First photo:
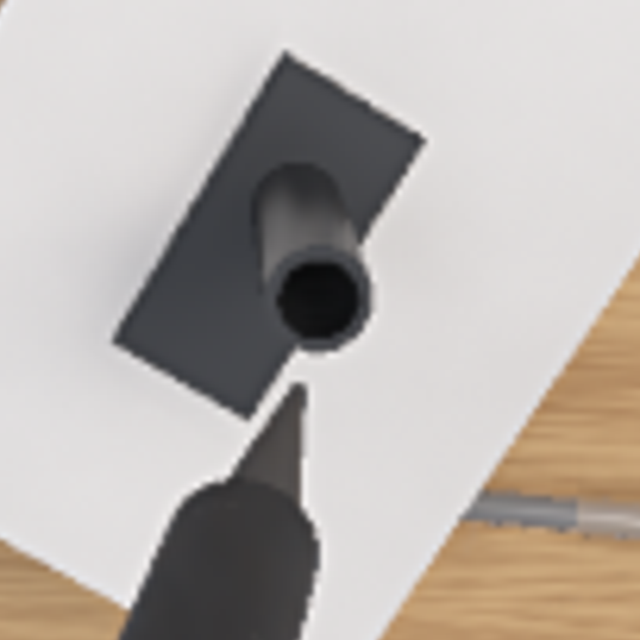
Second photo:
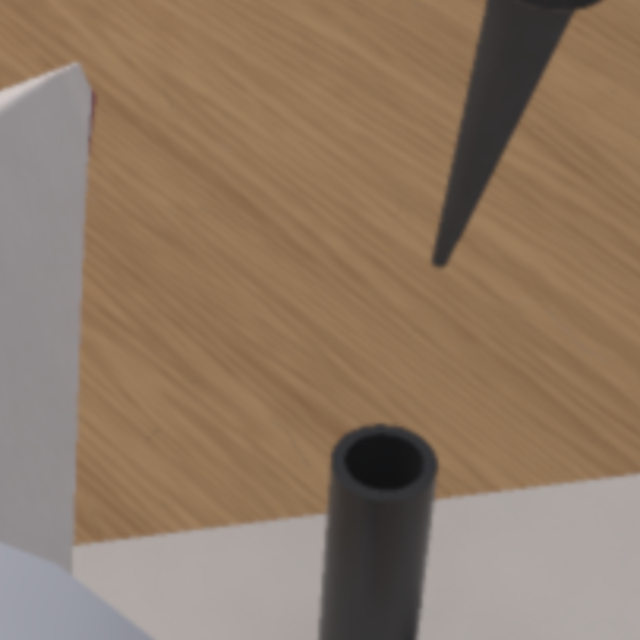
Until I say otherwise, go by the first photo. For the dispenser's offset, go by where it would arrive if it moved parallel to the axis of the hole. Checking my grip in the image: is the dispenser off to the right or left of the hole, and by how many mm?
Left, 4.8 mm
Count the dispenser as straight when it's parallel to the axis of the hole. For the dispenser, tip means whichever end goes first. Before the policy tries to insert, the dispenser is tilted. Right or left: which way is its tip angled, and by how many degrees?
Right, 9 degrees
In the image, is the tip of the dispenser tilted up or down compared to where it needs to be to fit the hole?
up
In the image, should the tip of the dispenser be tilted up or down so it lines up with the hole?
down
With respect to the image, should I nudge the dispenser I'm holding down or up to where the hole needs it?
up
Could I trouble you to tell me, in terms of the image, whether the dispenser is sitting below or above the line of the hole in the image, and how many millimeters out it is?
Below, 1.7 mm
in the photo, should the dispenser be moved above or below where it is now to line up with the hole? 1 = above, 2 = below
1
